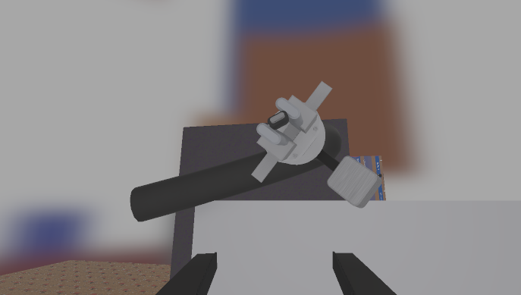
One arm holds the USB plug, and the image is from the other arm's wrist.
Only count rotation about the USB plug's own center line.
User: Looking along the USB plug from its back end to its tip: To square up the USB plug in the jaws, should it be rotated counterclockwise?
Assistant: No
